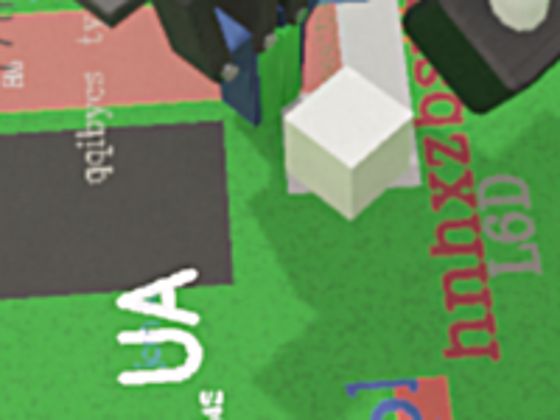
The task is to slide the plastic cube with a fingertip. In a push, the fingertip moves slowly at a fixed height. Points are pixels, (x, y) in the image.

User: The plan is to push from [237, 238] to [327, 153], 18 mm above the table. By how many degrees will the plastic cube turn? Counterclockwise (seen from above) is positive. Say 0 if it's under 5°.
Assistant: 0
